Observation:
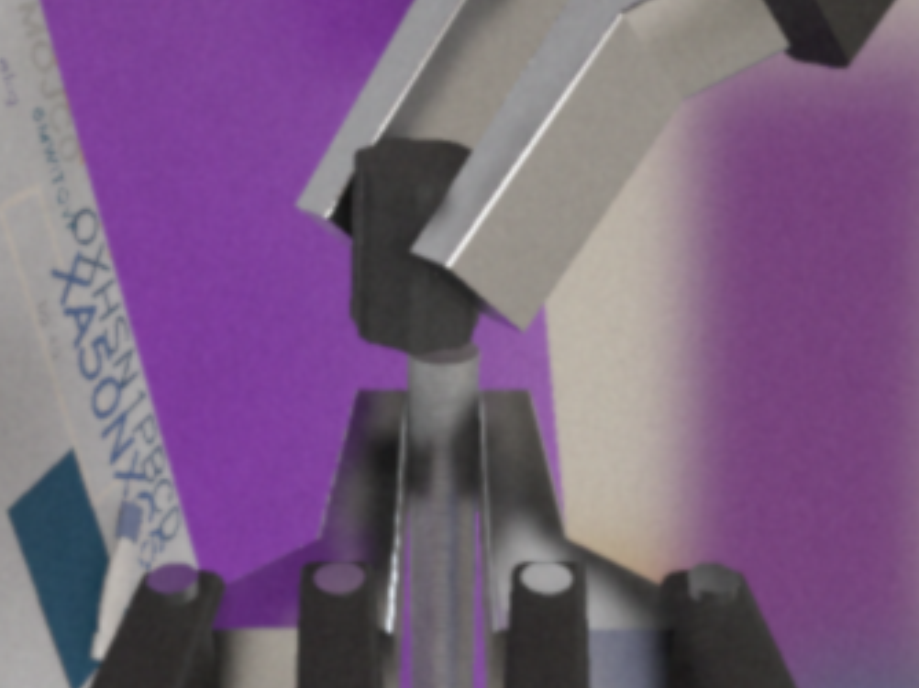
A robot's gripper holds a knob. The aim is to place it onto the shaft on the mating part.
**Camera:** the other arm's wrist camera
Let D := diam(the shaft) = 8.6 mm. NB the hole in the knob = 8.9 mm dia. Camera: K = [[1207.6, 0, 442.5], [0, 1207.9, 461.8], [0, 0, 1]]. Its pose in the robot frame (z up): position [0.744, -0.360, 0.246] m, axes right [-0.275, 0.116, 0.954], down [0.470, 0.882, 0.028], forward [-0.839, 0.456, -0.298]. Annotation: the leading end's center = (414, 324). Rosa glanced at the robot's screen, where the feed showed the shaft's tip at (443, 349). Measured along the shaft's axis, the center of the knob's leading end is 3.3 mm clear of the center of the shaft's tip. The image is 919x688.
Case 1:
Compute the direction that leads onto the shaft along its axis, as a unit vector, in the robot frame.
[0.00, 0.99, -0.12]

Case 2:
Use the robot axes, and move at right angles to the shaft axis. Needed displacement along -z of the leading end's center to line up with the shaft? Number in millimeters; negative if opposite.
-3

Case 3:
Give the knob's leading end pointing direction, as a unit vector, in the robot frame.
[-0.05, 0.98, -0.20]

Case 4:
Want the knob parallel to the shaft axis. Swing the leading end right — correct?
yes

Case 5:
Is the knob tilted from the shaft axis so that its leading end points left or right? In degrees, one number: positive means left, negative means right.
+4

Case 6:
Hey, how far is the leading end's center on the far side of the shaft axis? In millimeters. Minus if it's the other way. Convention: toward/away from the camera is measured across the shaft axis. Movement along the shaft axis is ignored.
0
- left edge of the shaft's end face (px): (406, 350)
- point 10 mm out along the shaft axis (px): (443, 269)
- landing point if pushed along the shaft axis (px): (414, 350)
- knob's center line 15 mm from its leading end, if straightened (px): (413, 199)
